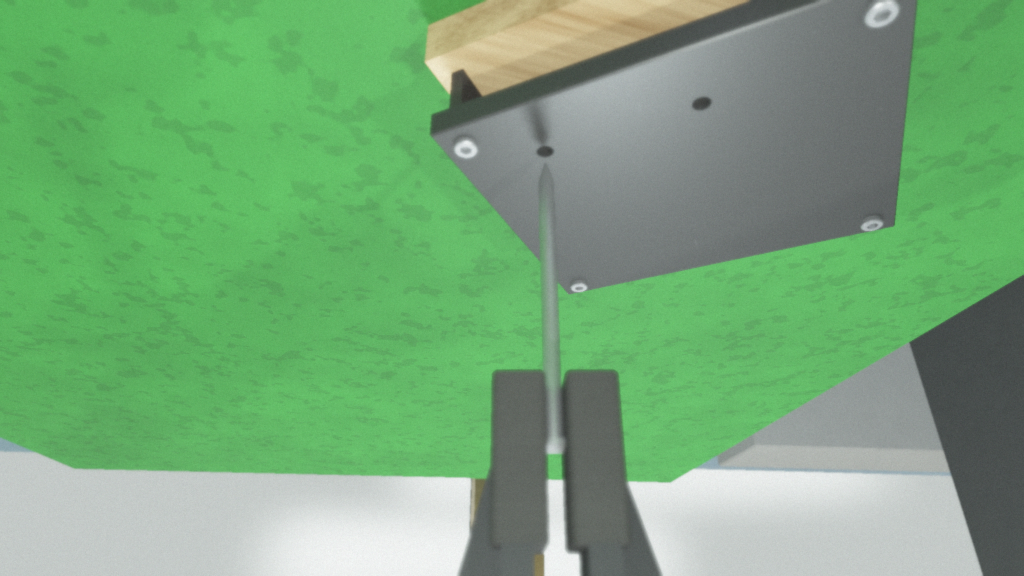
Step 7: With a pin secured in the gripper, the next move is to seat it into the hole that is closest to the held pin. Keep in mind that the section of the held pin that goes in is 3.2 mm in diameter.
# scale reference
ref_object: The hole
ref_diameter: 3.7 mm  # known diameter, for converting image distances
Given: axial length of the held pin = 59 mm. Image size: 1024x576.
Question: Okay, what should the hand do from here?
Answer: It's lined up and straight, so push it straight in.
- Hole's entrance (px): (545, 151)
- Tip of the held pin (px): (545, 163)
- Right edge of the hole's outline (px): (553, 151)
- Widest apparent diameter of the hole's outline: 17 px
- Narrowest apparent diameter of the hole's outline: 11 px
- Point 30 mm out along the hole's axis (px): (548, 276)
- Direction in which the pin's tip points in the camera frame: [0.00, -0.89, 0.46]
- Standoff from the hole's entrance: 3.1 mm
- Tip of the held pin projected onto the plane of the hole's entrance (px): (545, 151)
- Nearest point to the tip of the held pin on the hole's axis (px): (545, 163)
